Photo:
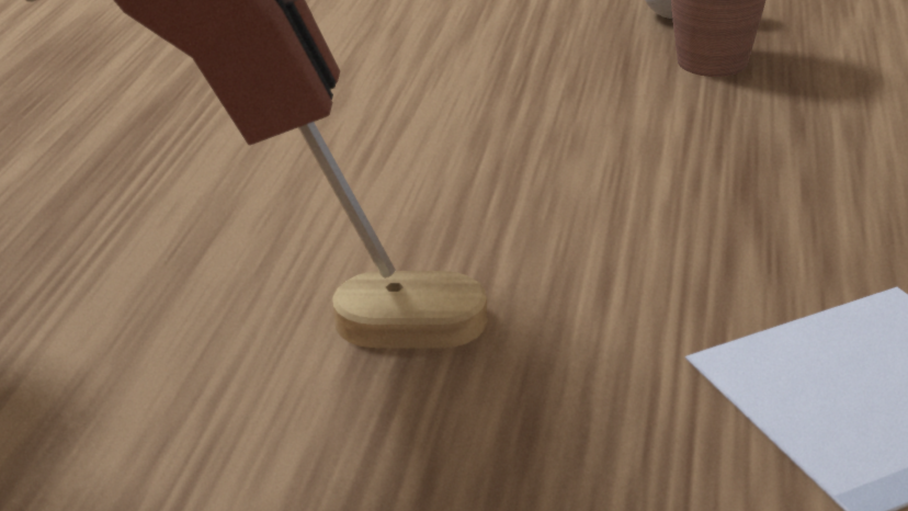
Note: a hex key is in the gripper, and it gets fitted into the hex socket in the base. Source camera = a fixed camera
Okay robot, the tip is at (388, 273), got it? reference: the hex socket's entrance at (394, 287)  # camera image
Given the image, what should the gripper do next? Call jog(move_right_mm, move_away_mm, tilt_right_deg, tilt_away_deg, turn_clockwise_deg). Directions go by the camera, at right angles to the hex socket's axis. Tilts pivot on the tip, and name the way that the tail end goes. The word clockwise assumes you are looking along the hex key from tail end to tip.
jog(1.1, -0.2, 22, -1, 0)
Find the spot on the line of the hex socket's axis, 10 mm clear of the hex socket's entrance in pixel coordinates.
(392, 252)
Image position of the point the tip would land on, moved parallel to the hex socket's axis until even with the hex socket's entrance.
(389, 287)
